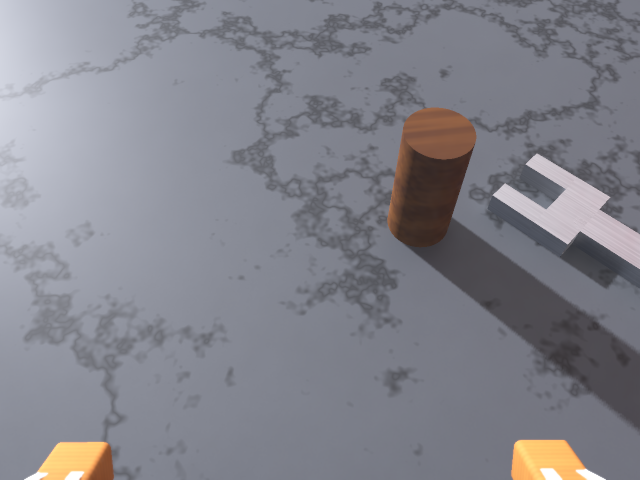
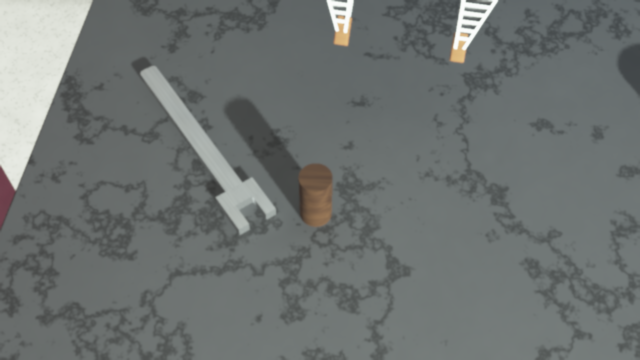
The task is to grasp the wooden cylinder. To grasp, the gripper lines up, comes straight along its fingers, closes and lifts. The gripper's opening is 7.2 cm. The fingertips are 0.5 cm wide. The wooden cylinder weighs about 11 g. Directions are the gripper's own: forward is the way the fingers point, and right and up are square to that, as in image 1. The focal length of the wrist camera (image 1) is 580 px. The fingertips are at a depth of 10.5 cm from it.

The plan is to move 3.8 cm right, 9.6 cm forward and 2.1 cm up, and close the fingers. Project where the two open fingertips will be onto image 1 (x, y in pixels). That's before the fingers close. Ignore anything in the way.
(318, 225) and (534, 224)

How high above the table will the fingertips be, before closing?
1.8 cm

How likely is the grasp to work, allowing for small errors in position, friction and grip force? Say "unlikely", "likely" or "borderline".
unlikely

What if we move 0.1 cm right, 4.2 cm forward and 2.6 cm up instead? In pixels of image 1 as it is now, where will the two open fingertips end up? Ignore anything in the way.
(168, 257) and (468, 256)

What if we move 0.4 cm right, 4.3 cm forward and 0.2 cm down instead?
(187, 362) and (470, 362)
